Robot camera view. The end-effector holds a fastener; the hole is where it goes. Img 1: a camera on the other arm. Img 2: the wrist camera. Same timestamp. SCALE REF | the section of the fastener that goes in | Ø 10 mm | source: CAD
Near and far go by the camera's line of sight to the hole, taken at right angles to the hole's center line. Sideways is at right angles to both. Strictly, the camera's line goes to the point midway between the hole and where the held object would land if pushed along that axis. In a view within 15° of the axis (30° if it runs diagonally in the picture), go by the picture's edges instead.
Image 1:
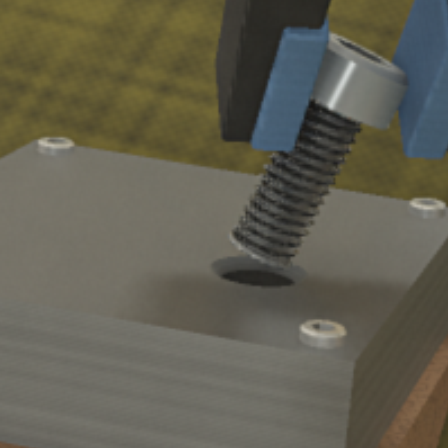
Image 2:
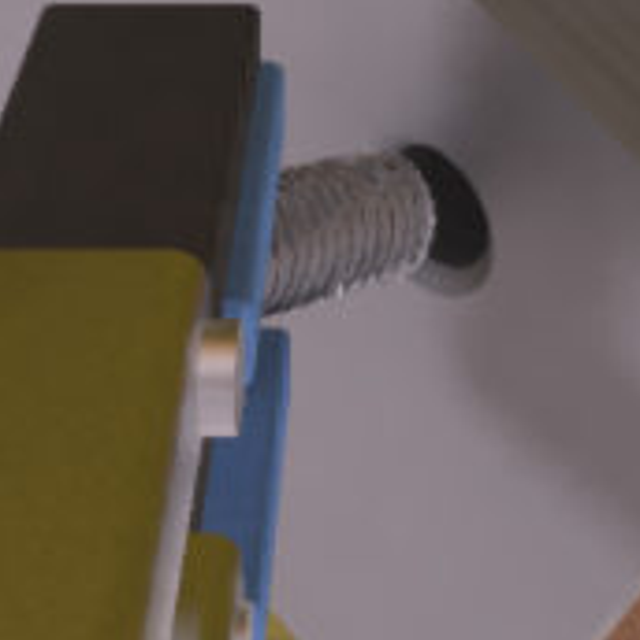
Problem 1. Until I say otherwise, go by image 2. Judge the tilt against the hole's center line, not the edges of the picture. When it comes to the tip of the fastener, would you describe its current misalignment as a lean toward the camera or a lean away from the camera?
Away
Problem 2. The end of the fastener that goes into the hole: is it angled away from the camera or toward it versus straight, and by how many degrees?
Away from the camera, 17°
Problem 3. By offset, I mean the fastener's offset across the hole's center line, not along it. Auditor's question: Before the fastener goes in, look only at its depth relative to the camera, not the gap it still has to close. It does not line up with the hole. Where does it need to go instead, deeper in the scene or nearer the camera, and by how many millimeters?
Nearer the camera, 1 mm
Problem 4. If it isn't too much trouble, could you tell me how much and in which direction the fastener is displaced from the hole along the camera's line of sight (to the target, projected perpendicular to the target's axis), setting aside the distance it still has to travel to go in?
1 mm away from the camera
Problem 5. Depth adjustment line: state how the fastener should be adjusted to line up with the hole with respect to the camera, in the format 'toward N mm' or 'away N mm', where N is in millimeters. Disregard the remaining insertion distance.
toward 1 mm
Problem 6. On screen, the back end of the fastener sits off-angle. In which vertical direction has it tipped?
Up
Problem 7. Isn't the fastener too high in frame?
Yes
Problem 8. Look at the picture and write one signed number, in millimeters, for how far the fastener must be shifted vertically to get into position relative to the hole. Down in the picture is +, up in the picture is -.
+2 mm
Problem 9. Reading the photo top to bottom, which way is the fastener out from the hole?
Toward the top
